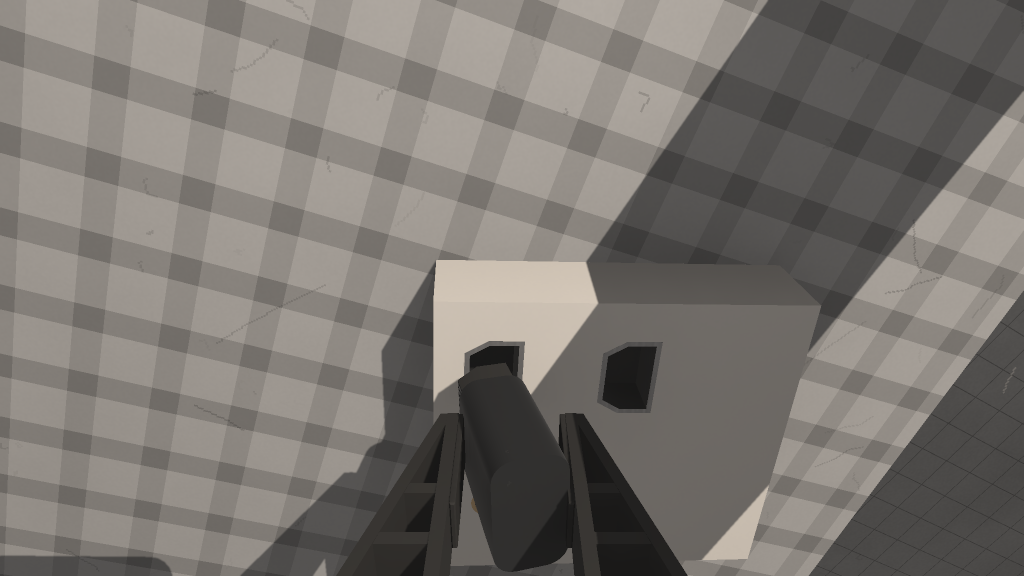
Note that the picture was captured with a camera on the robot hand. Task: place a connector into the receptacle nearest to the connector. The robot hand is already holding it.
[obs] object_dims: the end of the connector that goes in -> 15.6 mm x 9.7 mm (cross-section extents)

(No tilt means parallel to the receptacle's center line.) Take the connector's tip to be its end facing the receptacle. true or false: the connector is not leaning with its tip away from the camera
false
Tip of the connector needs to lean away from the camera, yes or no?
No
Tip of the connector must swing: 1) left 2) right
2
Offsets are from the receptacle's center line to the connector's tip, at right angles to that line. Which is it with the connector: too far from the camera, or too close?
Too far from the camera, 1.2 mm.
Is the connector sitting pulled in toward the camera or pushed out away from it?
Pushed out away from the camera, 1.2 mm.
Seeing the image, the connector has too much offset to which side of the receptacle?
The left
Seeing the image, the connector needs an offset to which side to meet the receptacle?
The right
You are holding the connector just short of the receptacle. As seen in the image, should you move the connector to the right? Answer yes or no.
Yes
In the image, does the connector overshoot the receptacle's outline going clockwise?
No.
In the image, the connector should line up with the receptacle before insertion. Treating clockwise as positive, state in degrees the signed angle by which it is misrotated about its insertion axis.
-3°
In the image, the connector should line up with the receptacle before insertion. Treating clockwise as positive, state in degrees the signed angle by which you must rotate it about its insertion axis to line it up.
+3°
